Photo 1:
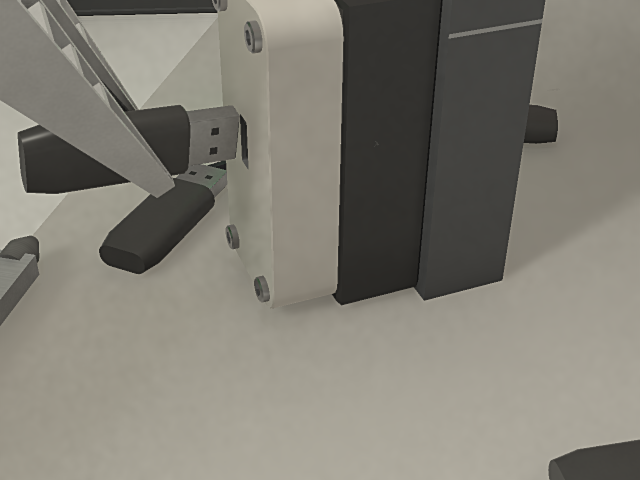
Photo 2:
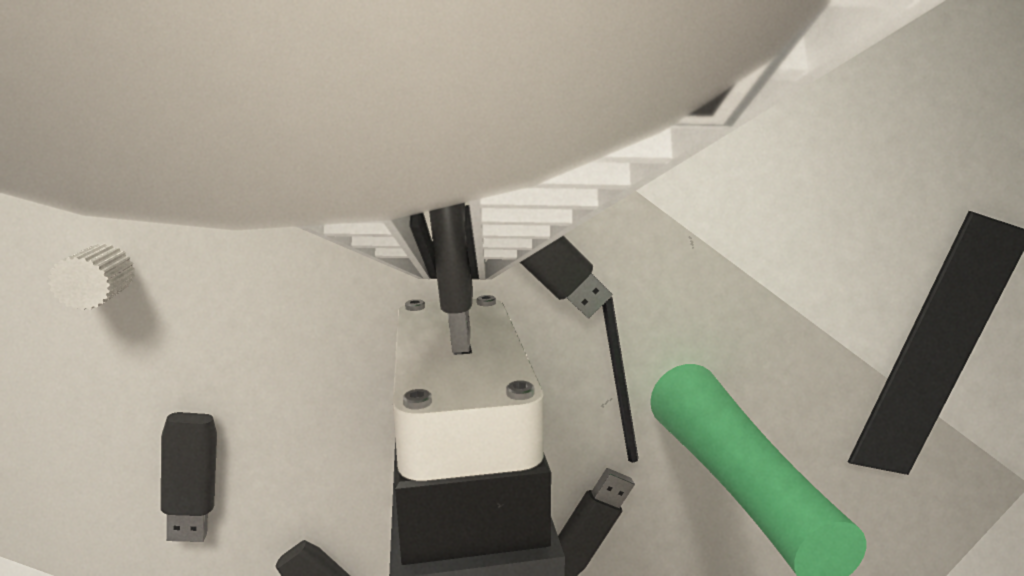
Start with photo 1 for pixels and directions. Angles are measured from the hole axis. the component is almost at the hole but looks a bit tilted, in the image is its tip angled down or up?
its tip is angled down.
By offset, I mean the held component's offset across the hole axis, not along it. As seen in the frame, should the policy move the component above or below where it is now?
Below
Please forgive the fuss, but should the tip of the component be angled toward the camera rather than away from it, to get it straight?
Yes
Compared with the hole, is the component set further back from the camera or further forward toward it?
Further forward
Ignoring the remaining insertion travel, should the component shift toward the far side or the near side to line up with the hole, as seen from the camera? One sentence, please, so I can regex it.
It should shift toward the far side.
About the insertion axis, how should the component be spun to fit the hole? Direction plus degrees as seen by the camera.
CCW 8°
